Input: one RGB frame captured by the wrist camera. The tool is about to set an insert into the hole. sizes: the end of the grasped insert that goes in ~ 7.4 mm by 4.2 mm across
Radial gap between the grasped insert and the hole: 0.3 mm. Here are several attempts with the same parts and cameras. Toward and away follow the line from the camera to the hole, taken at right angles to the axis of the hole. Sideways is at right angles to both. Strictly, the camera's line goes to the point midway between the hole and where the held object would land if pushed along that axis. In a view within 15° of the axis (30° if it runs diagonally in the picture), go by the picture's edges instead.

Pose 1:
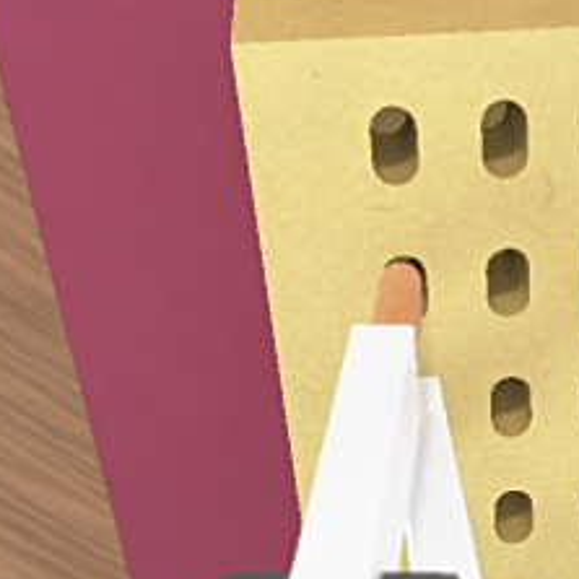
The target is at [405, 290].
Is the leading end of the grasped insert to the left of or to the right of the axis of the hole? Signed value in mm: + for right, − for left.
-0.4

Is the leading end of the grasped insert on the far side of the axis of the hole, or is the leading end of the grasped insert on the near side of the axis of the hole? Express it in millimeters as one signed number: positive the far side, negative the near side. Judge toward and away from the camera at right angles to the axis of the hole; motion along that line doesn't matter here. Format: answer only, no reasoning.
-1.3

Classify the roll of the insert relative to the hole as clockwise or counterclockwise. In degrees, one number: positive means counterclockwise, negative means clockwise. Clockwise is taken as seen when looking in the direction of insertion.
0

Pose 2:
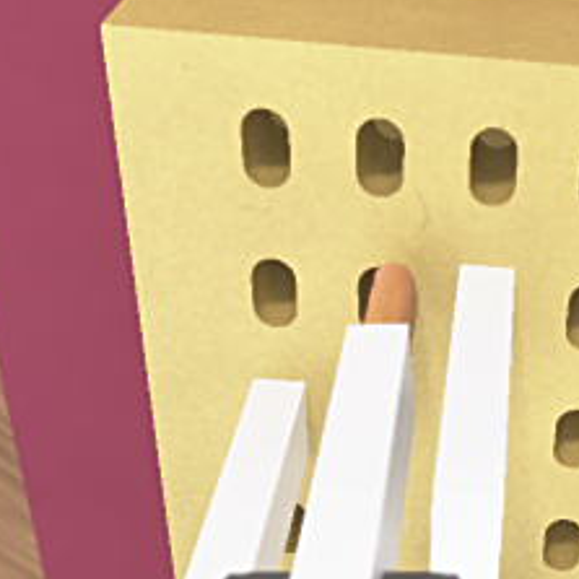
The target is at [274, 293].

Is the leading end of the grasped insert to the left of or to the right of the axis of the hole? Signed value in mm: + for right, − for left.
+12.0

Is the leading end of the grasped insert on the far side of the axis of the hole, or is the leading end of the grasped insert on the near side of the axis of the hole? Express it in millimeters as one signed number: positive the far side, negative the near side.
-5.0

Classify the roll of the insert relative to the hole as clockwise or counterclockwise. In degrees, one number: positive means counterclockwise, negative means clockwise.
+5

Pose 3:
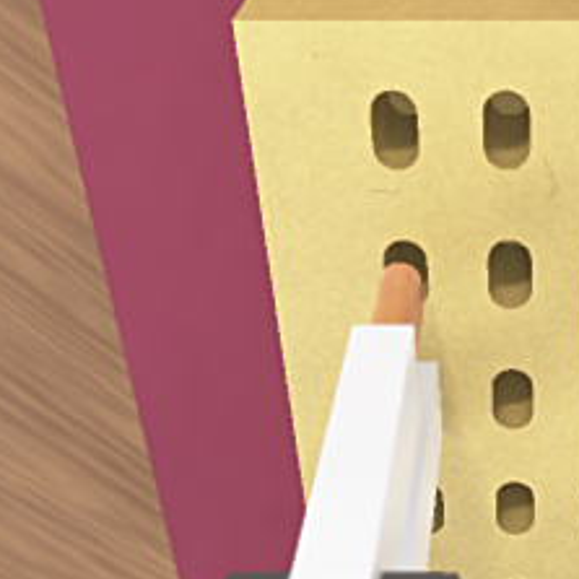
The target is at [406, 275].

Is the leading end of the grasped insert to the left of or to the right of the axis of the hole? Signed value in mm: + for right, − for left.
0.0

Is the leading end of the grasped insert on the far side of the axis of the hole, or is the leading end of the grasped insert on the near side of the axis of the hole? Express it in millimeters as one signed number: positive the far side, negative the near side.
0.0

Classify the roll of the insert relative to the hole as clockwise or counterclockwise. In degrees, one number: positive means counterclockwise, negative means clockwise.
0

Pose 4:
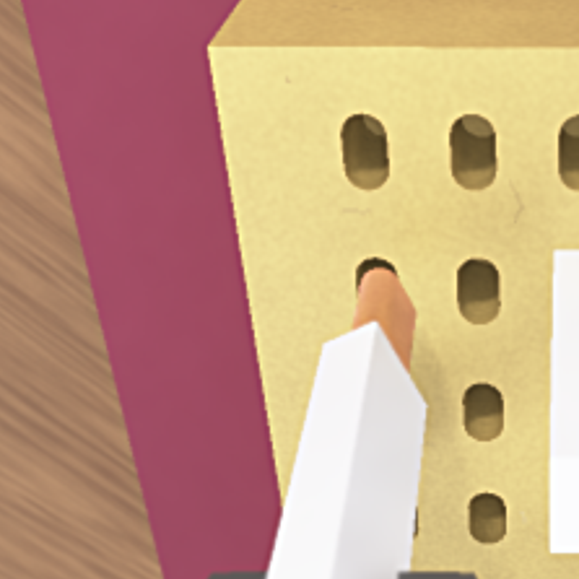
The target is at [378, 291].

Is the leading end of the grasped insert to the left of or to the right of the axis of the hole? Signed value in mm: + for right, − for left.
+1.3

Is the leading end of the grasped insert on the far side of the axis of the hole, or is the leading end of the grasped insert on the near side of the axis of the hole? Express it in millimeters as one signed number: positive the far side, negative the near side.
-3.3

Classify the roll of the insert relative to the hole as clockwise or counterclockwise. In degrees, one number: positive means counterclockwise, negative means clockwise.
+24

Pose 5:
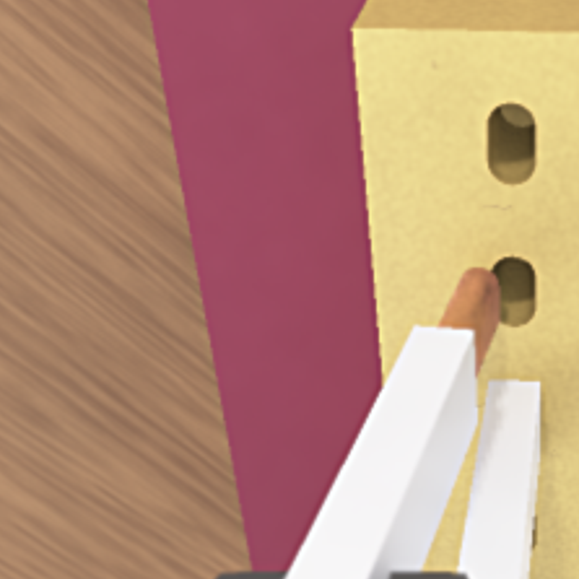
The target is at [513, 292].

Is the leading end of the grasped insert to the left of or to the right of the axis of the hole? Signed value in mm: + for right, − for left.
-3.2

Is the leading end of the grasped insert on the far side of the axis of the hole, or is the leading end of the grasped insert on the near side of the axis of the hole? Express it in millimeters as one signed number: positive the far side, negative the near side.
+1.2

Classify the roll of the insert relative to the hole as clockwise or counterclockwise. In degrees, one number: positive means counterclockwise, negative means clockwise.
0

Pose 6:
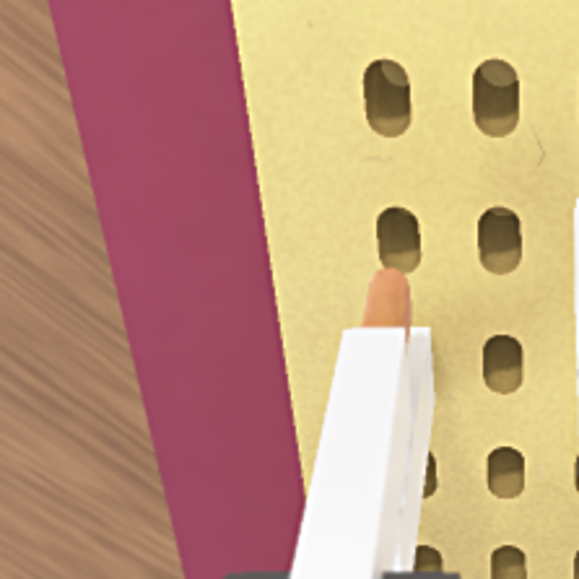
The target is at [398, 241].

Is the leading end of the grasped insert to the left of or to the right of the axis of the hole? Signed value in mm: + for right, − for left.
+0.4

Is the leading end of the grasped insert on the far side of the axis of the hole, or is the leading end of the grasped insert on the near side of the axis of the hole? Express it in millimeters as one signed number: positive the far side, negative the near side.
+1.6

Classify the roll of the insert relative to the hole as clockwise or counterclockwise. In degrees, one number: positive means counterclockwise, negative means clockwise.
0
